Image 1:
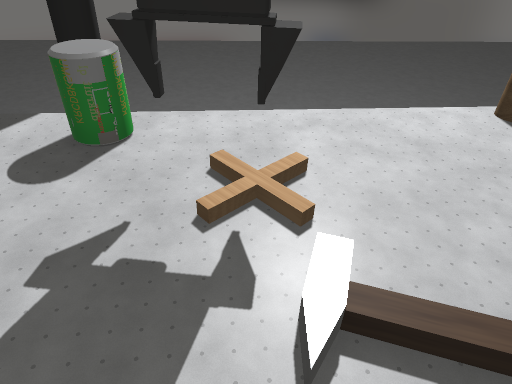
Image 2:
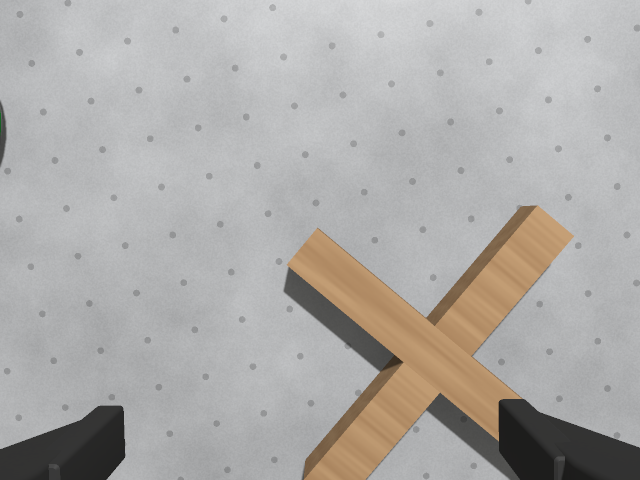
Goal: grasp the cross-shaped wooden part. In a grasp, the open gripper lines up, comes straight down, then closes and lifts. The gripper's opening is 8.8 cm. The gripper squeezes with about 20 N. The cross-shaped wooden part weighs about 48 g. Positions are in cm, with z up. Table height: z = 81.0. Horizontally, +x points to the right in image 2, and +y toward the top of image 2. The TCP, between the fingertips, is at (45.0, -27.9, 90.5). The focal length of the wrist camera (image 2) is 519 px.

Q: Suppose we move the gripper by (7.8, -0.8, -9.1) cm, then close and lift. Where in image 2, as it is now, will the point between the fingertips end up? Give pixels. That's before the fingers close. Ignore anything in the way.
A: (506, 359)

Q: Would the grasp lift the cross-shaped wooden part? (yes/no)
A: no
